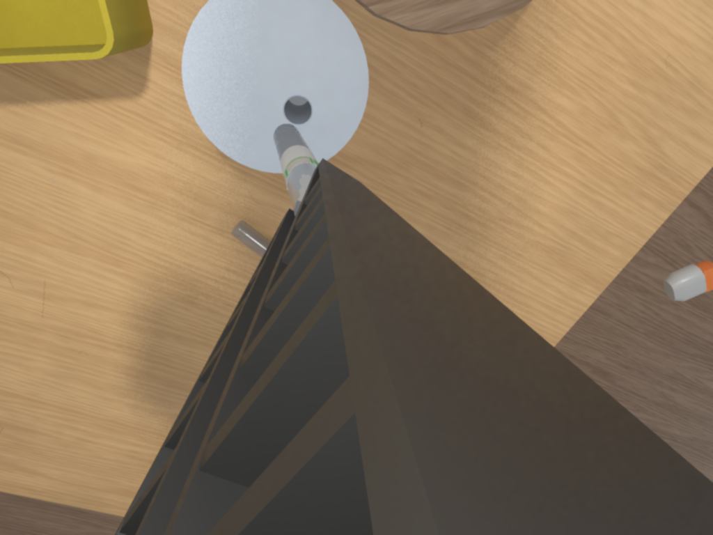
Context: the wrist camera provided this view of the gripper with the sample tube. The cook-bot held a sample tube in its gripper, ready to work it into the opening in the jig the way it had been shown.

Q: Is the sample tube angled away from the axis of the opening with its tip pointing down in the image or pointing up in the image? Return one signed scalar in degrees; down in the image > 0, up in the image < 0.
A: 4

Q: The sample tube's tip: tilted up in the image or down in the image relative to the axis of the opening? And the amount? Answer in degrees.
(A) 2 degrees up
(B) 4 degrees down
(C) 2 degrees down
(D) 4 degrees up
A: B

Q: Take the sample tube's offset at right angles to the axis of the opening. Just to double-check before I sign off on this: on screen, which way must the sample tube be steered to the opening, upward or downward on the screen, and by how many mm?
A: Upward, 8.4 mm

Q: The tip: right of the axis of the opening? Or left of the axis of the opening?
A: Left

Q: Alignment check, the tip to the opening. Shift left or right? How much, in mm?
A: Right, 5.1 mm

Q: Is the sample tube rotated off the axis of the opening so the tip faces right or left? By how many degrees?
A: Left, 6 degrees

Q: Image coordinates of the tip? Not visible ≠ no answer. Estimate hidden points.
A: (286, 136)

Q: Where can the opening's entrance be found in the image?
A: (297, 110)

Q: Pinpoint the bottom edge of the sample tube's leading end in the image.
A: (287, 148)

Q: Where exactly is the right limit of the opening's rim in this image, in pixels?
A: (311, 110)

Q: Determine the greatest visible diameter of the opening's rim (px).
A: 29 px

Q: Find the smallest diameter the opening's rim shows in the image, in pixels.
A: 27 px

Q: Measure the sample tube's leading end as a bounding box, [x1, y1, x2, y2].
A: [274, 124, 298, 148]

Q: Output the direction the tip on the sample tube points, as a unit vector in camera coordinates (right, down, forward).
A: [-0.20, -0.41, 0.89]

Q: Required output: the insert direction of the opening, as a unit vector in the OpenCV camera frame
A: [-0.10, -0.48, 0.87]

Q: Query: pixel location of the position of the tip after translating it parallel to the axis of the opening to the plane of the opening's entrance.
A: (287, 130)
